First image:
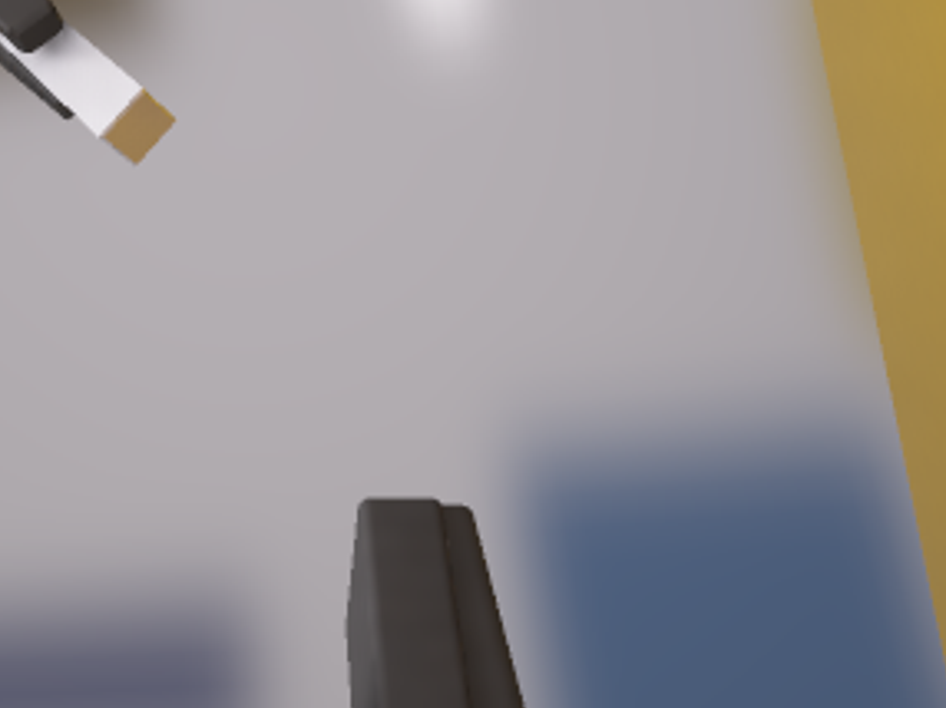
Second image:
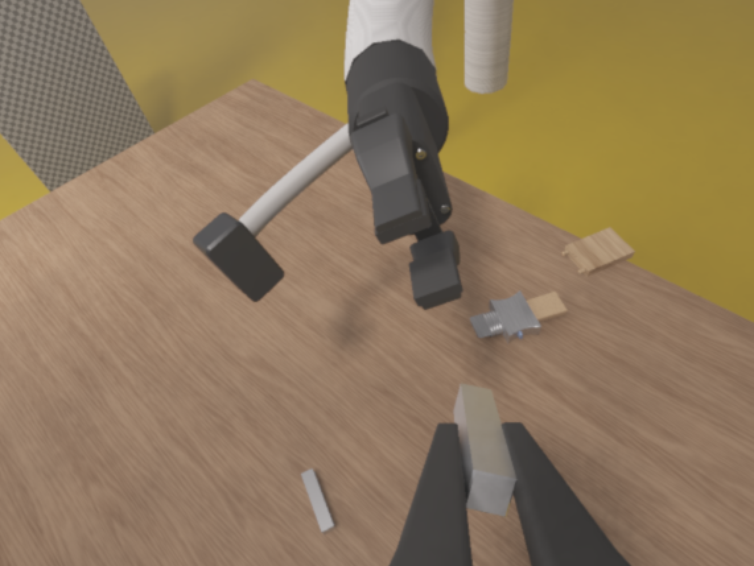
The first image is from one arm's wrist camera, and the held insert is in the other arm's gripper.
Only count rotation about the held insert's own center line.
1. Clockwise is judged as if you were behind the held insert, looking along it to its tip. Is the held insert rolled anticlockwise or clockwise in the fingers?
clockwise

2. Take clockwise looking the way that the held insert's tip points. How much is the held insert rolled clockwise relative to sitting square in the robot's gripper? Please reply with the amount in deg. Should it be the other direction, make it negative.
13.6
